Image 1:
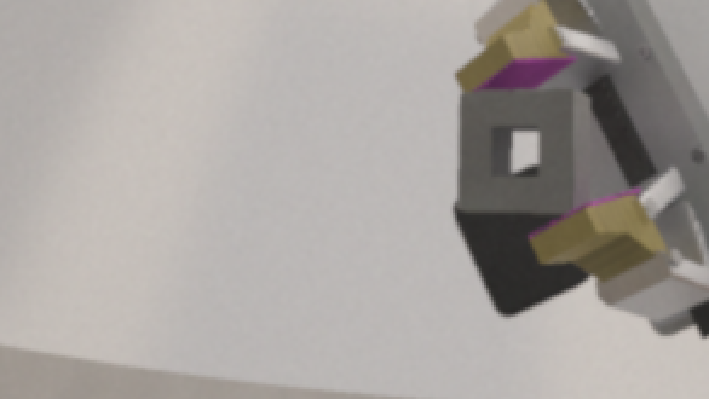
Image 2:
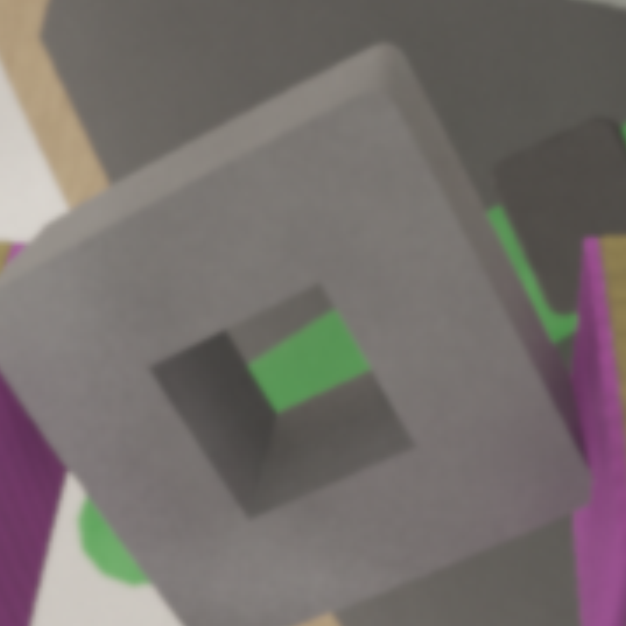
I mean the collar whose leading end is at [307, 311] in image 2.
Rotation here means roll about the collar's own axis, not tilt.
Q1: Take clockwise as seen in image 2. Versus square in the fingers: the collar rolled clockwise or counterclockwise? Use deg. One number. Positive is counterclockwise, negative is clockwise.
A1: 27
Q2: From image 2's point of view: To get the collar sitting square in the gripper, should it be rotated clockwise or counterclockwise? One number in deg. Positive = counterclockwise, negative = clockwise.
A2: -27
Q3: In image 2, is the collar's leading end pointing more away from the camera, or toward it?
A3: Away
